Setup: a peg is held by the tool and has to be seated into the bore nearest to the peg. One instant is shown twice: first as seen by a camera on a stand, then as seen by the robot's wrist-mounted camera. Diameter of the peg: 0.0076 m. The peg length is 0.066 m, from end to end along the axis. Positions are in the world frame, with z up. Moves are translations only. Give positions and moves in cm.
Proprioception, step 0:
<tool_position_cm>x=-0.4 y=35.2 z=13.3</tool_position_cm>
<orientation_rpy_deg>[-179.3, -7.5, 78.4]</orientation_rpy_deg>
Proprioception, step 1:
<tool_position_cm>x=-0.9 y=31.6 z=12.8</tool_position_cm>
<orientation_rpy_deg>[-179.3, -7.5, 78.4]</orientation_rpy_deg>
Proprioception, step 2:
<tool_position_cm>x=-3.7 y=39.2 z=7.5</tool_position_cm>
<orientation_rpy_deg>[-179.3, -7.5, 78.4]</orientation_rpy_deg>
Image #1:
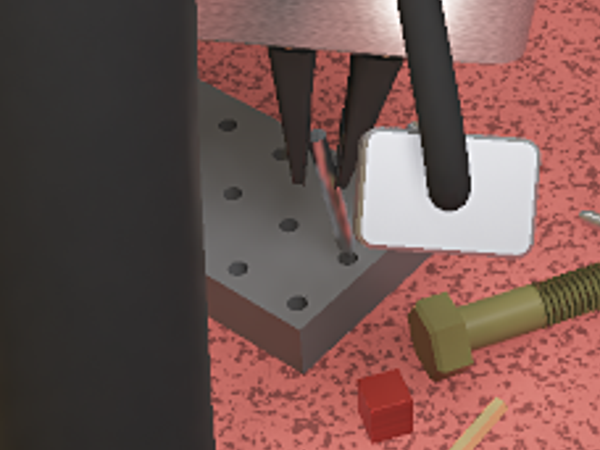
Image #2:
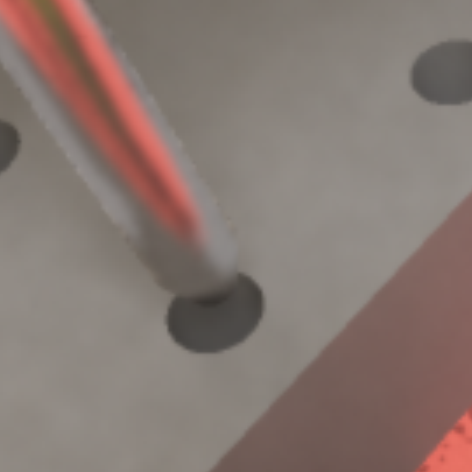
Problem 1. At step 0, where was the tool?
x=-0.4 y=35.2 z=13.3
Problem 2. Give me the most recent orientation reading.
[-179.3, -7.5, 78.4]
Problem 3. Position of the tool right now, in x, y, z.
x=-3.7 y=39.2 z=7.5
